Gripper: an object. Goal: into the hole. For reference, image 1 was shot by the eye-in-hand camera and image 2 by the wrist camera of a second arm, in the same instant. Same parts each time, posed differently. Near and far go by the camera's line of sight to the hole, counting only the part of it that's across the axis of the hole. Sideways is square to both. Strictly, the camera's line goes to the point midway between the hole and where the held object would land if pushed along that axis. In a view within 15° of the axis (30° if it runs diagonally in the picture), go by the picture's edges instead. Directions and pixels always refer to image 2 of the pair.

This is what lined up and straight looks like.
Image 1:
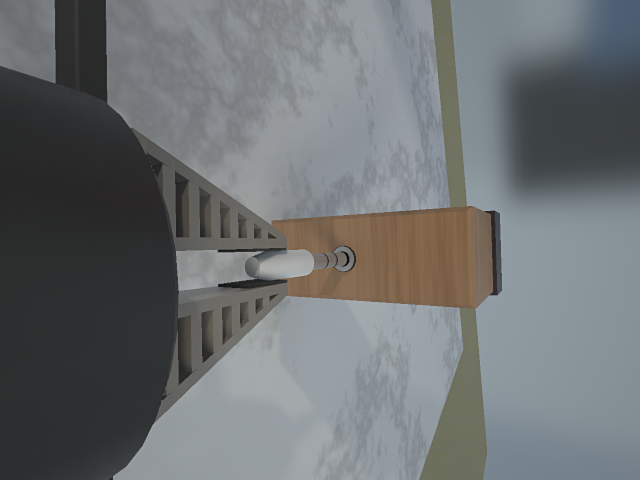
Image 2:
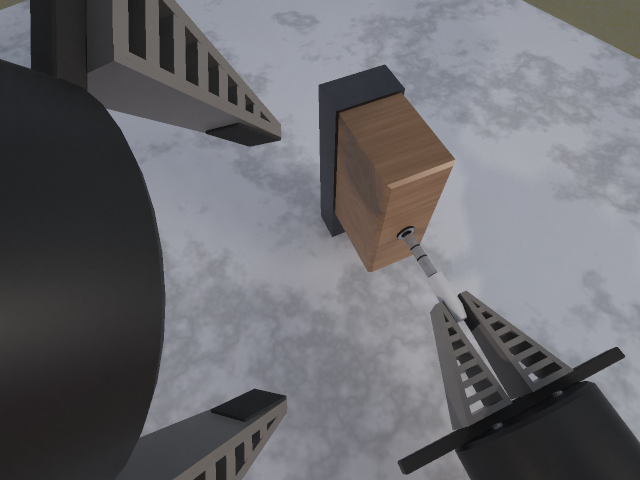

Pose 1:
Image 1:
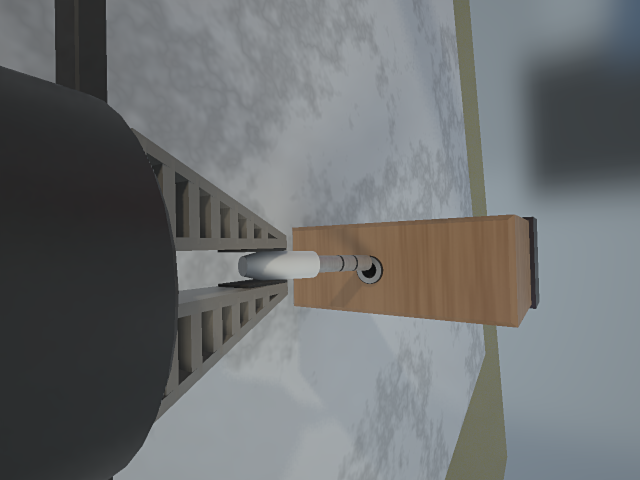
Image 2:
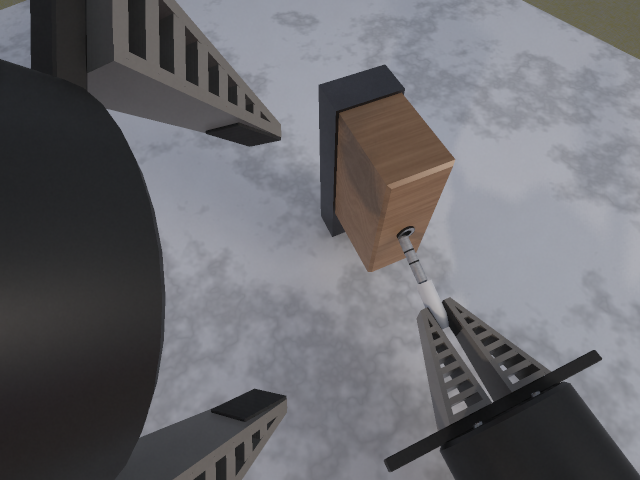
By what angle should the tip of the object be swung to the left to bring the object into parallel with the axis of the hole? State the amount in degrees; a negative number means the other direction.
8
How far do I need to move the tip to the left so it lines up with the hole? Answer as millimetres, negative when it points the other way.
-2.9
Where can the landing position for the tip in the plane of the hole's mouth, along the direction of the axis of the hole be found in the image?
[401, 235]
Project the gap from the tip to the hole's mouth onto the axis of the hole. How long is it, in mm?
0.8 mm
